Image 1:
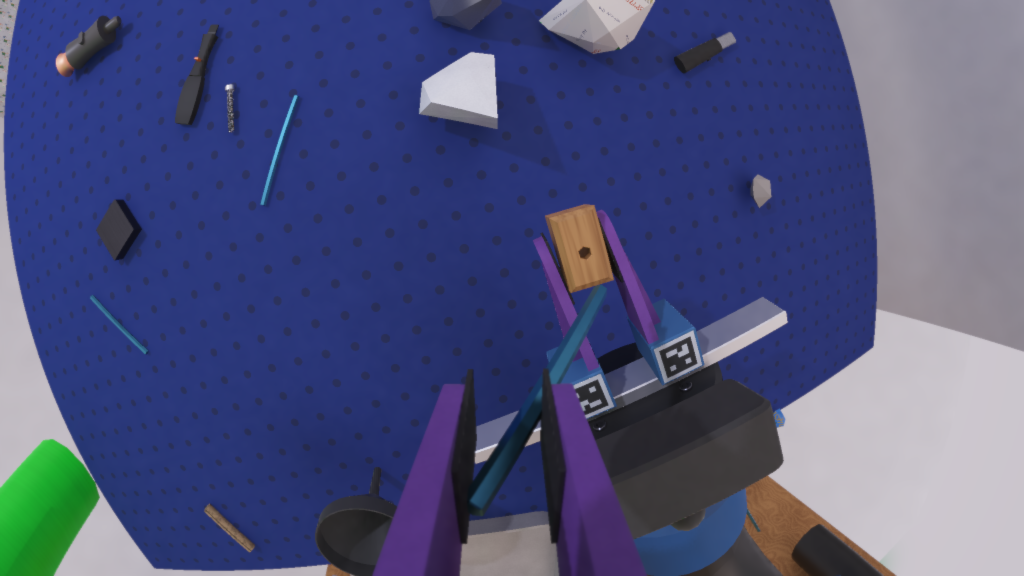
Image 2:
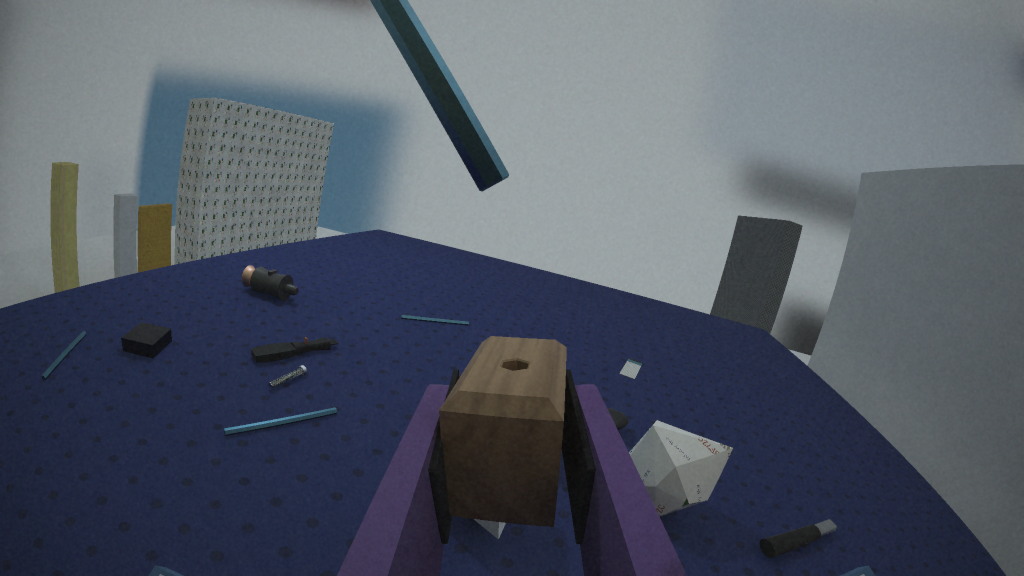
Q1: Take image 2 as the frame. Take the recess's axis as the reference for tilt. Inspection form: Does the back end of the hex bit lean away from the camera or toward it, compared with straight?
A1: The back end leans 3° toward the camera.
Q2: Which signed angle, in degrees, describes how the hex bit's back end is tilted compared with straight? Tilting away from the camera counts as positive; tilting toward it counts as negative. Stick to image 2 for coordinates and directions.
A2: -3°
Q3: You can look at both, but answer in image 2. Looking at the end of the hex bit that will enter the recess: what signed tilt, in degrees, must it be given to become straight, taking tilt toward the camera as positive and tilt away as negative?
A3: 3°
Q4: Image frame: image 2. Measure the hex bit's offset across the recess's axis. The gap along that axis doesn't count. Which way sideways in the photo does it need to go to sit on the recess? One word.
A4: right
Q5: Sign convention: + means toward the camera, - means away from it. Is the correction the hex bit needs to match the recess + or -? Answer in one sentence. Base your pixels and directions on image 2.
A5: The correction is -.
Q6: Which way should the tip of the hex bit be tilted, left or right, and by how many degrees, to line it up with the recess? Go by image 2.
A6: Left, 30 degrees
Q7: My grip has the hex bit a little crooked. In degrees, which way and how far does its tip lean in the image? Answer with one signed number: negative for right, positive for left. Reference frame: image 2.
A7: -30°
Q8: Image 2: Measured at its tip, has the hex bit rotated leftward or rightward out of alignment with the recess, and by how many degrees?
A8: Rightward, 30°
